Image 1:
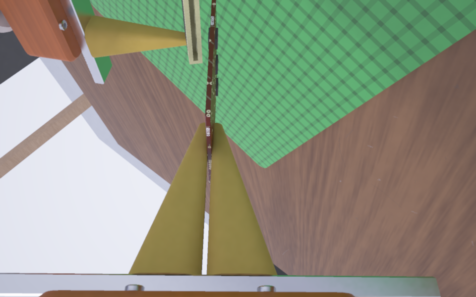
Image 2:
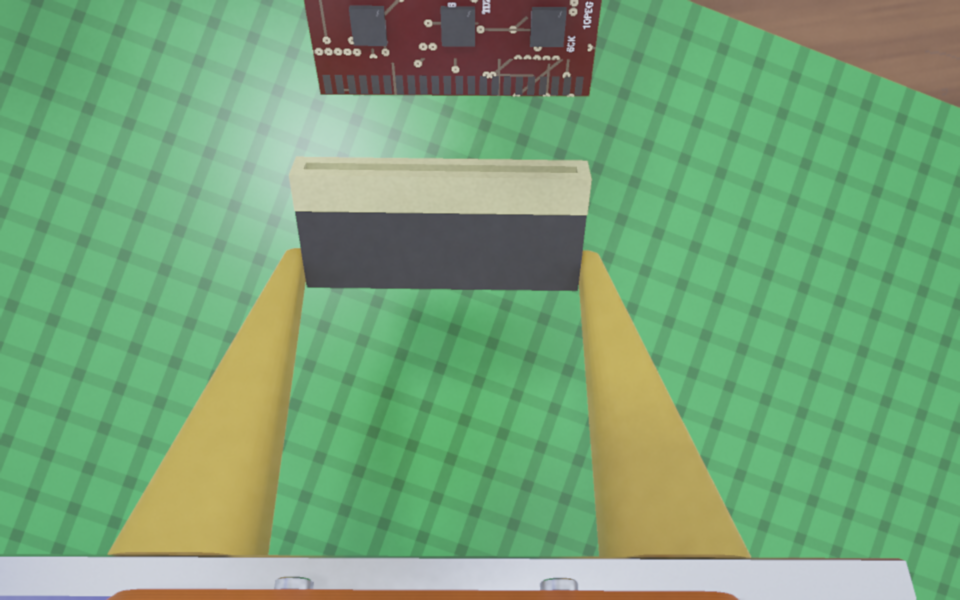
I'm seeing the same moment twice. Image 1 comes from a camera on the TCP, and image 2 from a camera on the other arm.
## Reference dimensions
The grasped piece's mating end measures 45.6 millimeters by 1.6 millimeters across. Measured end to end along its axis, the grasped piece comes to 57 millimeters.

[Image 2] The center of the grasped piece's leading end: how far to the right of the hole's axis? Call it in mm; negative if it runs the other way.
+2.5
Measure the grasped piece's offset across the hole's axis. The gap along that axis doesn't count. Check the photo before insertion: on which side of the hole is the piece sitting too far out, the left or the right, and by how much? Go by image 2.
The right, 2.5 mm
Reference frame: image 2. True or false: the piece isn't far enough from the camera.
False
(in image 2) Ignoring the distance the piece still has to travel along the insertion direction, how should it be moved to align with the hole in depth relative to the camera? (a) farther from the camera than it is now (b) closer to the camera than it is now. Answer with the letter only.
b
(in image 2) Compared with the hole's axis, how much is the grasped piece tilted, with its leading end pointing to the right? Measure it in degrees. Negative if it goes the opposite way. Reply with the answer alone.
+1.0
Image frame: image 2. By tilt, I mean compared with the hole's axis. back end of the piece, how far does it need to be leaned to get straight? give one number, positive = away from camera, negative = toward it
+10.1°
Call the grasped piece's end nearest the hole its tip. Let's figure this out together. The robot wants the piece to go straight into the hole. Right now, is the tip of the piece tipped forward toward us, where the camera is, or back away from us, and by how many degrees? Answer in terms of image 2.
Back away from us, 10.1 degrees.
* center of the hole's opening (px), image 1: (193, 23)
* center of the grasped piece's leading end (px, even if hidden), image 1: (214, 40)
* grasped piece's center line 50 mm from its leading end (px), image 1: (210, 138)
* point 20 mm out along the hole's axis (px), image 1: (198, 56)
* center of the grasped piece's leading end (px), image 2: (455, 93)
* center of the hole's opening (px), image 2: (441, 167)
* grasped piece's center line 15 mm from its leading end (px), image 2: (453, 10)
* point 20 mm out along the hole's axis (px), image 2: (439, 52)
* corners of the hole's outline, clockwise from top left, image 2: (305, 162), (576, 166), (578, 173), (303, 169)
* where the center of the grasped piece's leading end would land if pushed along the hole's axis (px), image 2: (455, 145)
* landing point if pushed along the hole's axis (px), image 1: (211, 25)
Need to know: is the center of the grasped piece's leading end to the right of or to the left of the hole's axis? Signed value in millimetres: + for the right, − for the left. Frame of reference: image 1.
+7.8
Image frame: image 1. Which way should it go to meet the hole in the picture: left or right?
Left
